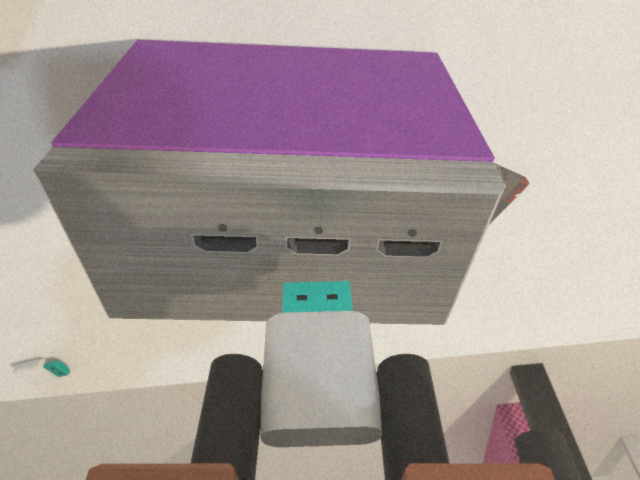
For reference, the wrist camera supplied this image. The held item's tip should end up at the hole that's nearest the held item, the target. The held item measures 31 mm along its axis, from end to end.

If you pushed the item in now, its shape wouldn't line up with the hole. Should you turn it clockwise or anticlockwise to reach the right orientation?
Turn it clockwise.

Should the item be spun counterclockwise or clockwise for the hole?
Clockwise

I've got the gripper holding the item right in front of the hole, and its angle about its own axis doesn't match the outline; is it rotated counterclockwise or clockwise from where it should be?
It's rotated 2.6° counterclockwise from where it should be.

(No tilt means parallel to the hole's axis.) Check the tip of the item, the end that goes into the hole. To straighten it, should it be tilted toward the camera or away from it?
Away from it

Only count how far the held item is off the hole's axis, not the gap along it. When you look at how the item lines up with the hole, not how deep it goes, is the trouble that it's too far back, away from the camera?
No

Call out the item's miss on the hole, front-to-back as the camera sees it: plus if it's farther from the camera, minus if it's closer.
-1 mm

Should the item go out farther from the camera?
Yes
